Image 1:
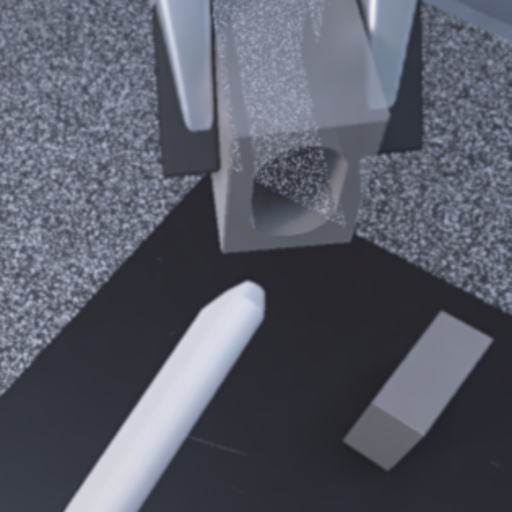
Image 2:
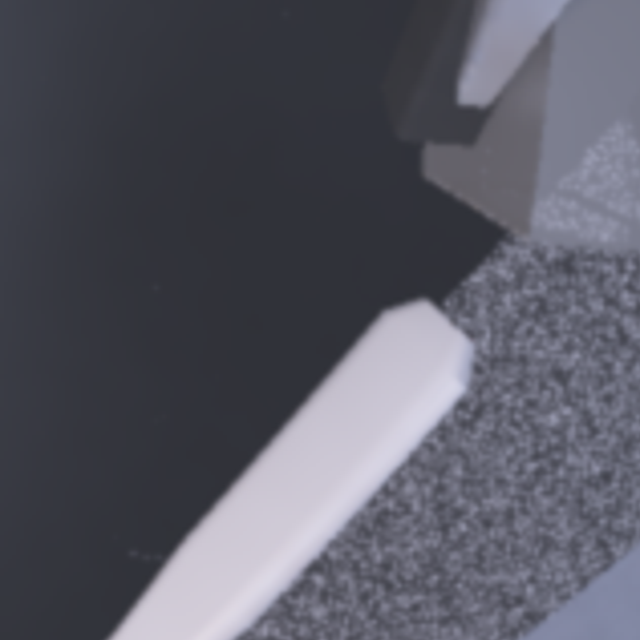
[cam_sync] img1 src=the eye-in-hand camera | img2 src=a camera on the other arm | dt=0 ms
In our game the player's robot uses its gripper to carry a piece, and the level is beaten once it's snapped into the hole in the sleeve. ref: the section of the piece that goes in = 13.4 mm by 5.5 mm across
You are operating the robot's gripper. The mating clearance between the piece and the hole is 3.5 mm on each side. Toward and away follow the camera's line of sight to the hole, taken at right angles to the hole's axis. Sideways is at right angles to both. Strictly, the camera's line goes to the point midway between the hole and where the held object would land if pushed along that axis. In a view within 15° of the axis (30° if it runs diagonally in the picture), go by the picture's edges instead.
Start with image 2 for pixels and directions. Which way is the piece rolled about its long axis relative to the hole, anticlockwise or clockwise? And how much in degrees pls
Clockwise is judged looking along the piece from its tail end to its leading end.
Clockwise, 29.0 degrees
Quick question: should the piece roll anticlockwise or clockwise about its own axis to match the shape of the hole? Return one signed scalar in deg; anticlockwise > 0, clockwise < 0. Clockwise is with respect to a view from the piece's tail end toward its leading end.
29.0
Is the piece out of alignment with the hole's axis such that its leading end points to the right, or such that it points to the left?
Right
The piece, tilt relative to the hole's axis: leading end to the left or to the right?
Right
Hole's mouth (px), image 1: (295, 194)
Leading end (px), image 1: (244, 293)
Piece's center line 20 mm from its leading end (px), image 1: (173, 401)
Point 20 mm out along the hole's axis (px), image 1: (318, 310)
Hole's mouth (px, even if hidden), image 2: (555, 213)
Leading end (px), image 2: (449, 321)
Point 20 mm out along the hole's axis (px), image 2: (526, 391)
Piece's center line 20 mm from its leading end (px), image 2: (331, 456)
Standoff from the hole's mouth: 13.9 mm
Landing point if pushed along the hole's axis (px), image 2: (466, 196)
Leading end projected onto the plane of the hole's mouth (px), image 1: (234, 218)
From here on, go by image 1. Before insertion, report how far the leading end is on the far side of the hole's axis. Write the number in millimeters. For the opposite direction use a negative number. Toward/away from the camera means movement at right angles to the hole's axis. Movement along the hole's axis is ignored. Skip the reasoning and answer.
2.7
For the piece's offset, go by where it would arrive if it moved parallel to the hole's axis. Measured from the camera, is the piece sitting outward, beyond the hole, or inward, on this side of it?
Outward
